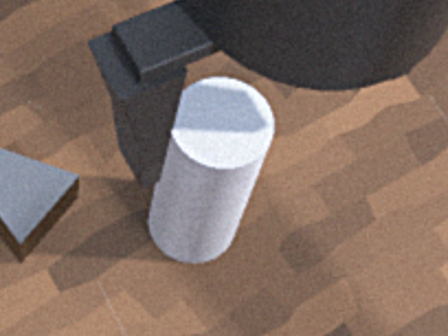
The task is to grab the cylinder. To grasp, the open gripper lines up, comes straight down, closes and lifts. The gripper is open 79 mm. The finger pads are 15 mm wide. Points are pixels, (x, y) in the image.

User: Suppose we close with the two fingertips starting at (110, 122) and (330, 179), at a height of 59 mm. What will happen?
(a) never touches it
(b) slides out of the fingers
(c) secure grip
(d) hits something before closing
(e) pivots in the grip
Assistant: c
